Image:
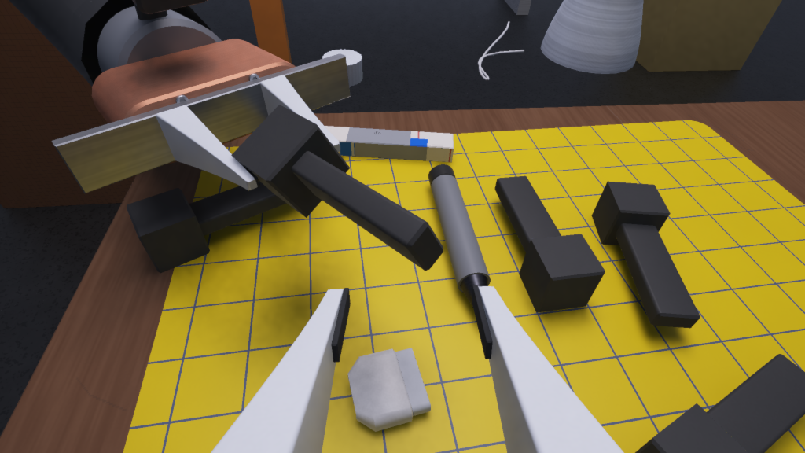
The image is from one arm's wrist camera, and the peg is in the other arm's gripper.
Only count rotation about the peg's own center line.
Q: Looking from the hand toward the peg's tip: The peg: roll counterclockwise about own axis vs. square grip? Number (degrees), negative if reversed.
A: -26

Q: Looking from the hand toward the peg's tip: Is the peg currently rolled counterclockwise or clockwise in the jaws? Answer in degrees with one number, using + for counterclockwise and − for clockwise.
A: -26

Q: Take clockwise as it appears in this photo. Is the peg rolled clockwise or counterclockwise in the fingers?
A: counterclockwise
